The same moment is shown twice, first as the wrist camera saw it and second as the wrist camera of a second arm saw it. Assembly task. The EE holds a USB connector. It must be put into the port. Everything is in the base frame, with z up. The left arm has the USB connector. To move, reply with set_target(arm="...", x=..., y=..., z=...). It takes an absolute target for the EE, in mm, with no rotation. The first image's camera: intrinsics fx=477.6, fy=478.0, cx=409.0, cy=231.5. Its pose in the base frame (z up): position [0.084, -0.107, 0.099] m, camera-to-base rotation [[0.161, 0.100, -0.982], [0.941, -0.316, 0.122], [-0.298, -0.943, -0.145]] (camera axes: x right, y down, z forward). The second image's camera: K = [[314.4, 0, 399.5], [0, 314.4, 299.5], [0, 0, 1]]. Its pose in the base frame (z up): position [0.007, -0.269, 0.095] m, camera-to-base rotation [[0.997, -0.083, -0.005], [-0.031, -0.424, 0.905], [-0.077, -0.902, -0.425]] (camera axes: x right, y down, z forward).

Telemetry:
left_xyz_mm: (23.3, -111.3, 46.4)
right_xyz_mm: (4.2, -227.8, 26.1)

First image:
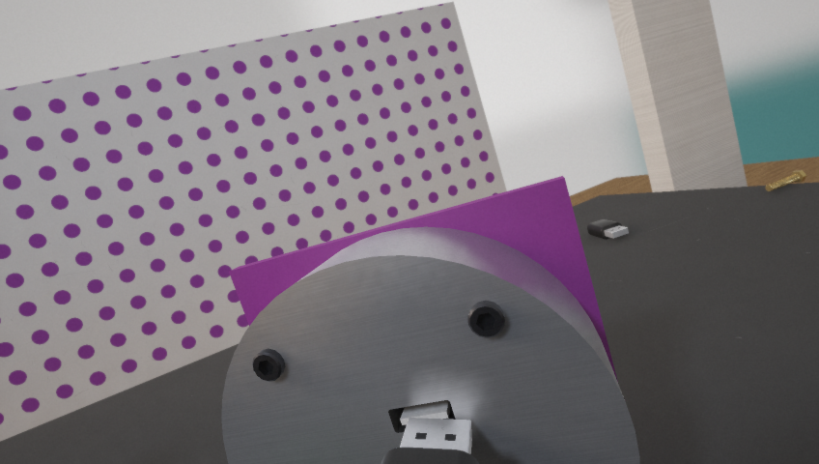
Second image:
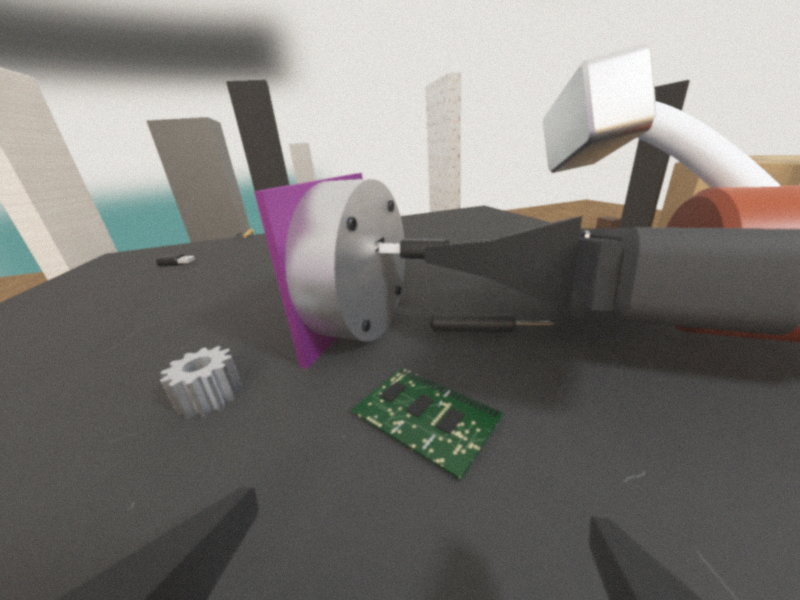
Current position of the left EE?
(23.3, -111.3, 46.4)
